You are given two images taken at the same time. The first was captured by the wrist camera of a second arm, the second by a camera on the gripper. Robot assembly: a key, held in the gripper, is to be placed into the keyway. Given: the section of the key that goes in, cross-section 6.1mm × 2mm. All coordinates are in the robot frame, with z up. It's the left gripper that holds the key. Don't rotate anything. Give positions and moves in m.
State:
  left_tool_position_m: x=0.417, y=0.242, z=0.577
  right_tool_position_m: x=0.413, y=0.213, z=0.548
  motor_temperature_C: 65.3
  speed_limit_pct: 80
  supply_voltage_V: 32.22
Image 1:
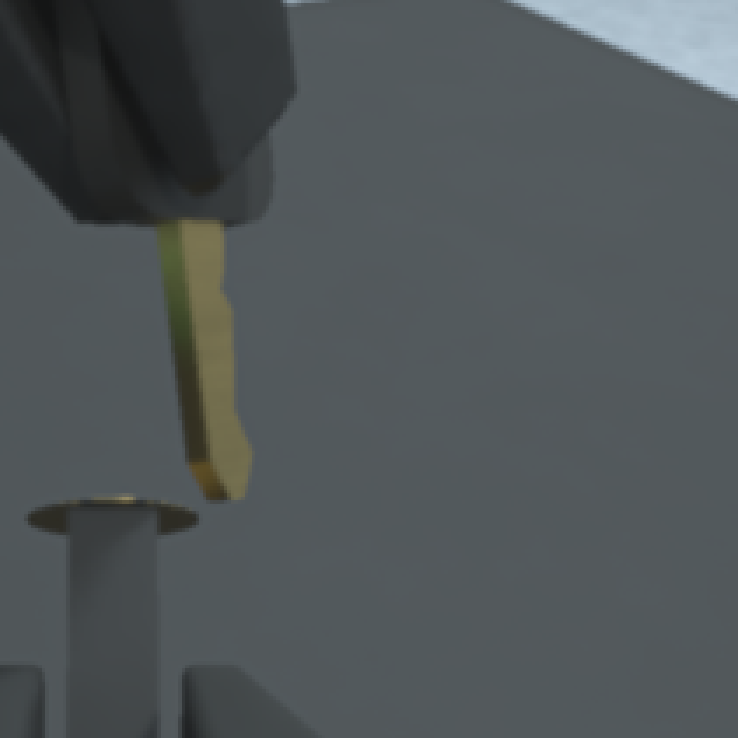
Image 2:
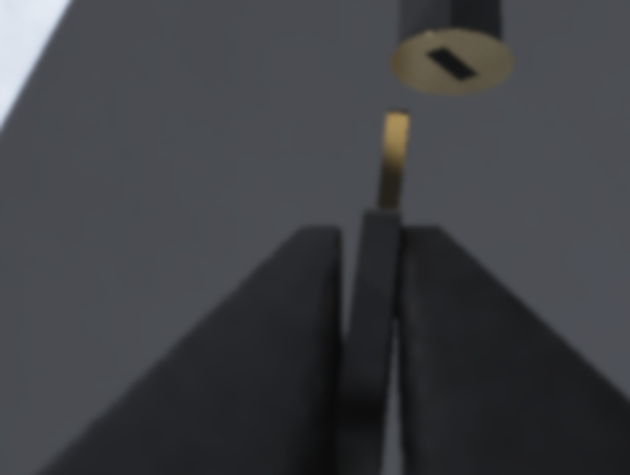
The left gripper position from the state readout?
x=0.417, y=0.242, z=0.577

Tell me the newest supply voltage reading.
32.22 V
